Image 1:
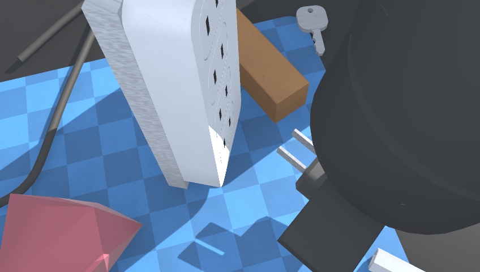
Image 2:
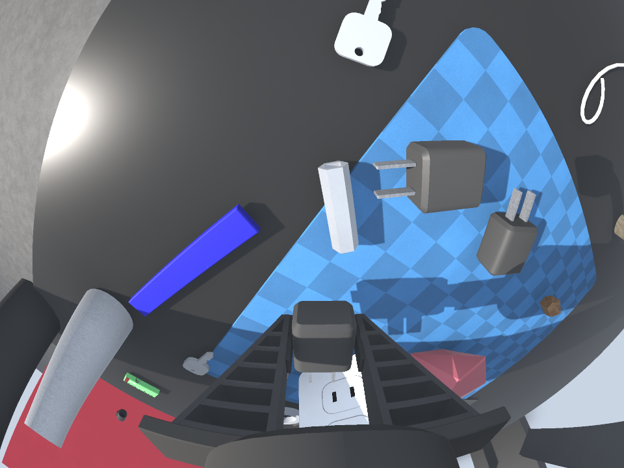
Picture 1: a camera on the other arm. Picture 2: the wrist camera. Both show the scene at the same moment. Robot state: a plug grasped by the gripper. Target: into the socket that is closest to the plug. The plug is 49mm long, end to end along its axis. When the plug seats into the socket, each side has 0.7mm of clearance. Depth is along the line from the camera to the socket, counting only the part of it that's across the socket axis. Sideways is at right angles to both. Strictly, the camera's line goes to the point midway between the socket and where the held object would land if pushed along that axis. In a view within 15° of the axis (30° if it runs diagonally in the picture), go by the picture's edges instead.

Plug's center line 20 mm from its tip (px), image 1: (316, 165)
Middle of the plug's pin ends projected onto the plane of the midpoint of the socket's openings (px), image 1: (227, 130)
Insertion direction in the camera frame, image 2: [0.47, 0.76, 0.45]
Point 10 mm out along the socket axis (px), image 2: (337, 389)
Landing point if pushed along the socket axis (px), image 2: (342, 396)
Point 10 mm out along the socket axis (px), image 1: (245, 135)
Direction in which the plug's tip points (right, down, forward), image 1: [-0.76, -0.63, 0.18]
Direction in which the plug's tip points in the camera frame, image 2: [0.00, 0.94, 0.35]

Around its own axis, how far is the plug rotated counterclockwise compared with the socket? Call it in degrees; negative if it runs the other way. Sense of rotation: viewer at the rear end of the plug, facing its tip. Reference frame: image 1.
0
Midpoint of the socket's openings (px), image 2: (343, 394)

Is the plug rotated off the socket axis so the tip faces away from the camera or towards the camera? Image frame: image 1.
Away

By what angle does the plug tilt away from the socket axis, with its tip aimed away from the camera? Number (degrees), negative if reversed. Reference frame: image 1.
+5
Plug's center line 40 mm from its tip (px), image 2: (323, 327)

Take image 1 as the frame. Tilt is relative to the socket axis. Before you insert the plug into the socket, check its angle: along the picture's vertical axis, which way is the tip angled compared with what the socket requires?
Up
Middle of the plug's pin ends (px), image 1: (285, 140)

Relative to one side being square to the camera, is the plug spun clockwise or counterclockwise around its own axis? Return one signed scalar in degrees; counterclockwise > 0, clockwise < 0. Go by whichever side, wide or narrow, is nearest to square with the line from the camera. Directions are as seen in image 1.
-25
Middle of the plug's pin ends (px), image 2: (321, 379)
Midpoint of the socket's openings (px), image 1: (227, 132)
